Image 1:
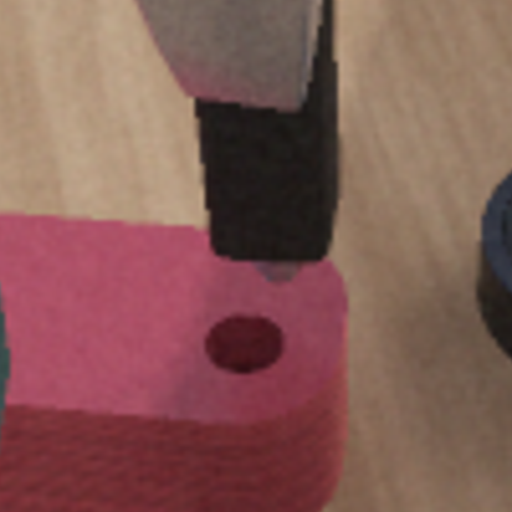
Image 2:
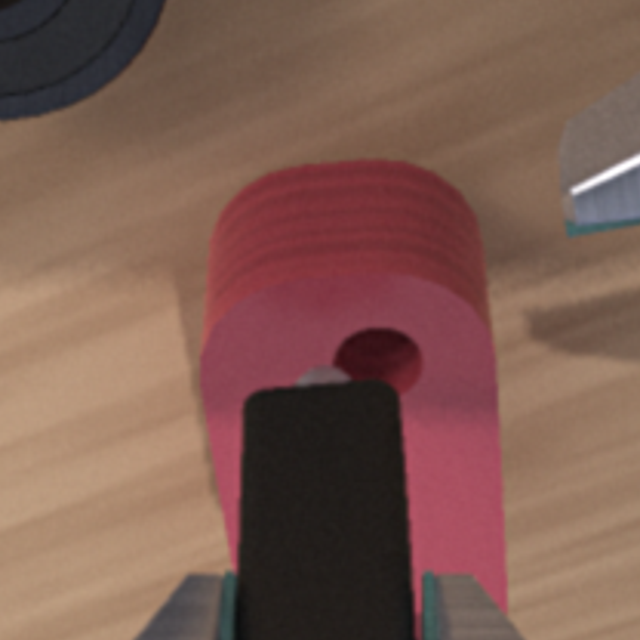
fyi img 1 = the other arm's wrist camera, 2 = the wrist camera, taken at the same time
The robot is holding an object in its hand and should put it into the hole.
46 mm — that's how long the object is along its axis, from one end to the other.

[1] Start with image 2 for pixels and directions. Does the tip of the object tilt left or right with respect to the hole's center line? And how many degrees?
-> Left, 1°
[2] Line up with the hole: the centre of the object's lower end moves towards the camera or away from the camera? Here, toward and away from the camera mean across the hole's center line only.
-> Away
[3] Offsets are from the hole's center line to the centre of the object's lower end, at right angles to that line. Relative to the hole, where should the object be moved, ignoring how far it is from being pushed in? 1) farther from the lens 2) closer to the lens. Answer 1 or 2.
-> 1
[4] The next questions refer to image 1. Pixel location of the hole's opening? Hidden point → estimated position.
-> (244, 343)
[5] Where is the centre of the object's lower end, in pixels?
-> (280, 269)
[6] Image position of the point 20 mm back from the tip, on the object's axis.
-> (270, 130)
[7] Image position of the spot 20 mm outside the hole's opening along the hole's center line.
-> (235, 211)
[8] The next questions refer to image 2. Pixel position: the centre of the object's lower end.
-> (324, 382)
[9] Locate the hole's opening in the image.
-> (378, 364)
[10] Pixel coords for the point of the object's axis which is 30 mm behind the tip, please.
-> (328, 604)
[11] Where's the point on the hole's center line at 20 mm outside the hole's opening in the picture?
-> (382, 495)
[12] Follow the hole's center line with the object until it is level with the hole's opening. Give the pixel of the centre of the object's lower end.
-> (324, 339)
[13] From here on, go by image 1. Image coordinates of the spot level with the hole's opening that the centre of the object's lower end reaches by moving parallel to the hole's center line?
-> (282, 313)
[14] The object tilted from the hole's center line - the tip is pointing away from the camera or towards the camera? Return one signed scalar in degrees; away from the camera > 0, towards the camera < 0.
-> 0
